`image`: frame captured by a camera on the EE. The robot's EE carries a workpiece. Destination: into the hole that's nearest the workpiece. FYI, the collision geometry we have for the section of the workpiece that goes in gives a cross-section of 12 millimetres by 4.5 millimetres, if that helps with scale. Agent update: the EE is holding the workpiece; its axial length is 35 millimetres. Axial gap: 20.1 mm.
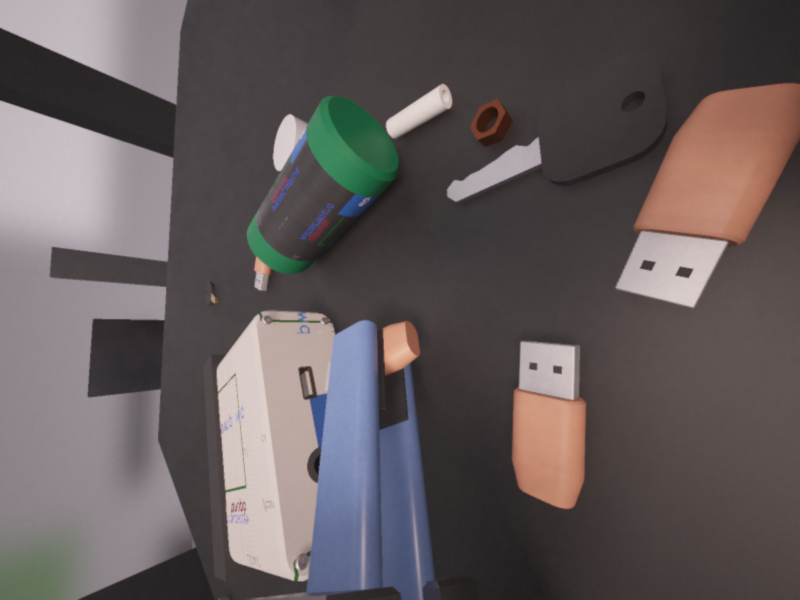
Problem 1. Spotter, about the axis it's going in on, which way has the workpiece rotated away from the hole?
Clockwise

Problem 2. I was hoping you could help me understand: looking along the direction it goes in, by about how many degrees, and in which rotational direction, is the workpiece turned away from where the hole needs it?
24° clockwise

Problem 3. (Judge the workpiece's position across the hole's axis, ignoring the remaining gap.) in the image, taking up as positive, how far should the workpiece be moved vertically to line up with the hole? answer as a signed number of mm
+4.5 mm

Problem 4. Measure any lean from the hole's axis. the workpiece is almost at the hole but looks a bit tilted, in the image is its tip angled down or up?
its tip is angled down.

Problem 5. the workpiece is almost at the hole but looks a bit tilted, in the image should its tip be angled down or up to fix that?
its tip should be angled up.

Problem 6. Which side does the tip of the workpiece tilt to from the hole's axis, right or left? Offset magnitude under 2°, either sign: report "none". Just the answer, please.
left

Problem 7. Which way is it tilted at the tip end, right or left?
left

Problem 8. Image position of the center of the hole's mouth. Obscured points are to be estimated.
[307, 382]

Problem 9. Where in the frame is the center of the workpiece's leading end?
[330, 377]

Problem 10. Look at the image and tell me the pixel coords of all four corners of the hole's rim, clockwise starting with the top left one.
[299, 368], [310, 367], [316, 396], [304, 398]

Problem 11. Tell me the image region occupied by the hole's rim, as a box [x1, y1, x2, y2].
[299, 367, 316, 398]

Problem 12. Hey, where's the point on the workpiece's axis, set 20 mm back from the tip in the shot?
[373, 356]

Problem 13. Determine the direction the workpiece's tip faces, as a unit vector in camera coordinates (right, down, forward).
[-0.80, 0.44, 0.40]

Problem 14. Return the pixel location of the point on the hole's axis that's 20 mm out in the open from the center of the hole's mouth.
[332, 366]

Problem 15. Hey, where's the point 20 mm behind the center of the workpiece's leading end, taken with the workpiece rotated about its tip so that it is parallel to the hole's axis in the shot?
[362, 358]

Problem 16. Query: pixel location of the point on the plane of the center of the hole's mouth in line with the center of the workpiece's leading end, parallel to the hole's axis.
[305, 393]
